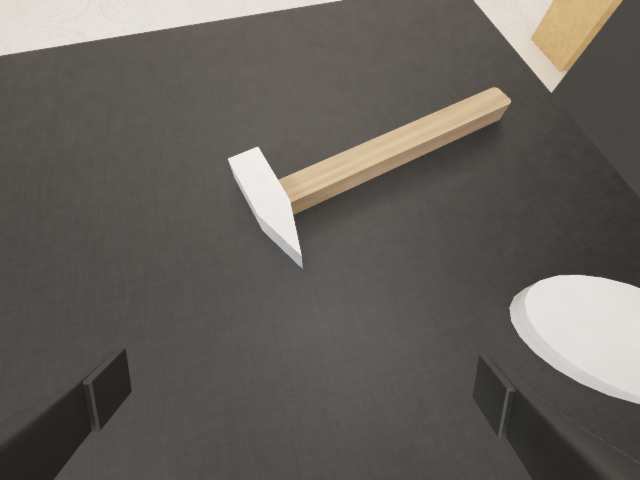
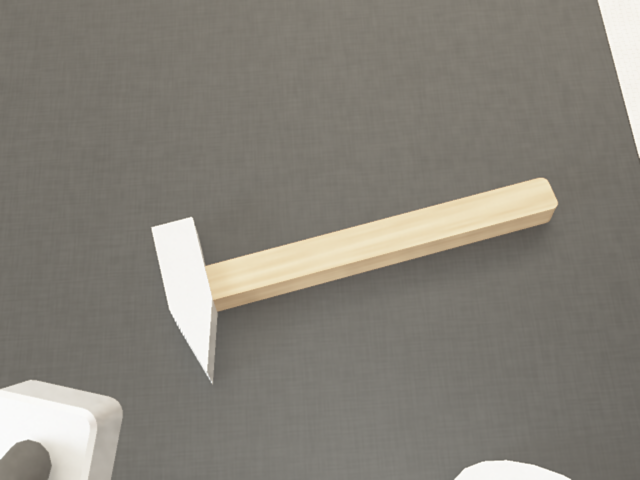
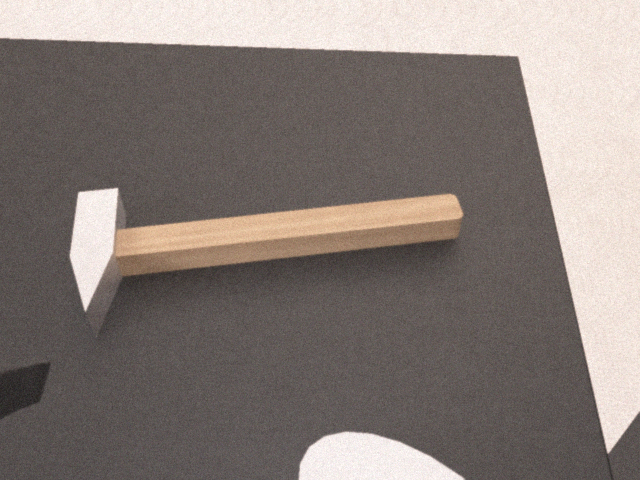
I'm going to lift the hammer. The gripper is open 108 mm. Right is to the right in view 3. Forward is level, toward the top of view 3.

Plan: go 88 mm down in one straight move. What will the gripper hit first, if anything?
Nothing
